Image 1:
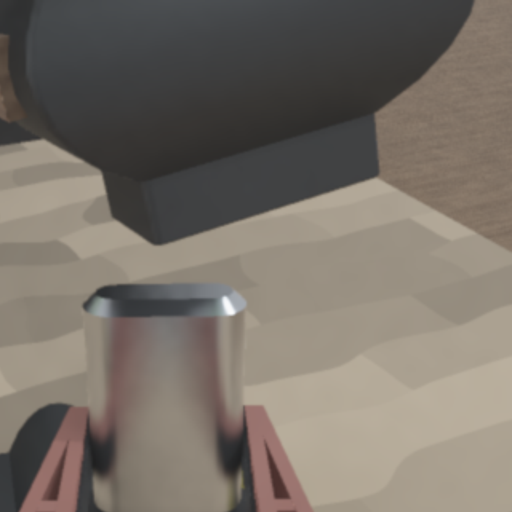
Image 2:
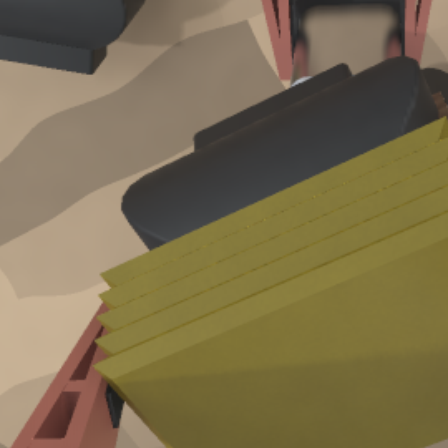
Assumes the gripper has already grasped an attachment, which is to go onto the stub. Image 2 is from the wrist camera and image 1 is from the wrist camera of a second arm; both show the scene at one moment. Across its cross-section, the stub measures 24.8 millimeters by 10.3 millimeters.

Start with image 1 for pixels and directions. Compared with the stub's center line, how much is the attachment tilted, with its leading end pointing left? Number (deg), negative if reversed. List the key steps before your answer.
Leading end at (241, 197)
20 mm back along its center line: (218, 50)
If it were straight, that would be at (245, 47)
The difference has a component of 27.3 px left
At about 7.64 px/mm, that's 27.3 / 7.64 = 3.6 mm
Its rear end leans asin(3.6 / 20) = 10° that way, so its leading end points right
So: -10
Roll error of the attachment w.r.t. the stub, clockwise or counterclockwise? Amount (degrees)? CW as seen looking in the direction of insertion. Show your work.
Across its leading end, its midline runs from (130, 231) to (346, 164)
Matched to the stub, that would run from (124, 220) to (362, 173)
So it's rolled about 21° counterclockwise
So: Counterclockwise, 21°
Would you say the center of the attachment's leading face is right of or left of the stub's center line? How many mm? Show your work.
Leading end at (241, 197), stub at (163, 291)
Gap along the axis ≈ 14.3 mm
Pushed straight on, it lands at (239, 291)
Its miss has a component of 75.4 px right
Scale that way ≈ 6.7 px/mm
Offset = 75.4 / 6.7 = 11.3 mm
So: Right, 11.3 mm
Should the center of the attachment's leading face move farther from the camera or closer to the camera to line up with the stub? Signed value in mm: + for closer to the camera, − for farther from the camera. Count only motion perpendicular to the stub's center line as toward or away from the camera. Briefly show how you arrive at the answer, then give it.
Image 1: leading end at (241, 197), stub at (163, 291)
Image 2: leading end at (287, 136), stub at (344, 101)
Let g be the gap along the axis, d the offset away from image 1's camera, and s the offset to the right in image 1
s ≈ 11.3 mm
In image 1 it looks 13.0 mm out along the axis: 0.93 g + 0.36 d - 0.02 s = 13.0
In image 2 it looks 7.2 mm out along the axis: 0.5 g + 0.87 d + 0.03 s = 7.2
Solving: g = 14.4 mm, d = -0.4 mm
So: -0.4
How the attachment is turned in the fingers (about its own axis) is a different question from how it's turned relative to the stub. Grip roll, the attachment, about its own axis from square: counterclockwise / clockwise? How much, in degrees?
Counterclockwise, 21°
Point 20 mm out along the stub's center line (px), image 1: (161, 157)
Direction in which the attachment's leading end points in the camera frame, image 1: [0.20, 0.87, 0.45]
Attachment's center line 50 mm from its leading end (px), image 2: (320, 295)
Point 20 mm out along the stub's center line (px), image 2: (342, 152)
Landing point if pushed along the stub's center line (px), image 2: (292, 100)
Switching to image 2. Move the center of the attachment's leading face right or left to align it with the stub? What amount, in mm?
Right, 11.2 mm
